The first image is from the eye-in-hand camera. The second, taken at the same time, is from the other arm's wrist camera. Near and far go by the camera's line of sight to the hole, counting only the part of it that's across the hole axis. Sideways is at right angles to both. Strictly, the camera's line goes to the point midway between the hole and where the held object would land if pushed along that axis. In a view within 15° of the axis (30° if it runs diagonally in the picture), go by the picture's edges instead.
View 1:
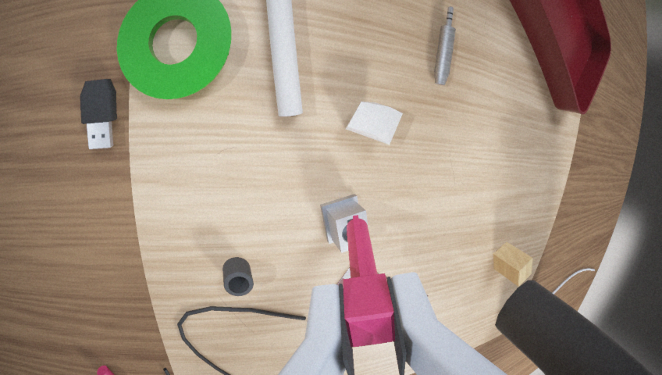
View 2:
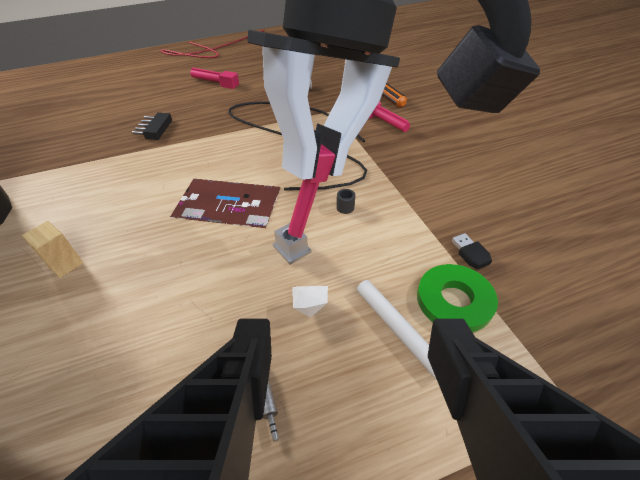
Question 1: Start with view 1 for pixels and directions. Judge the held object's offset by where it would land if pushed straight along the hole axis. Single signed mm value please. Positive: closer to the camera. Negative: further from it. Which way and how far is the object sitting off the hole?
5.2
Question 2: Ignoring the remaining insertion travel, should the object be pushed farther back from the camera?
Yes.
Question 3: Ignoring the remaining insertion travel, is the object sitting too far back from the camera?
No.
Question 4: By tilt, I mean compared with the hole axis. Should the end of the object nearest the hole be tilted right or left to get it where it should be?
left
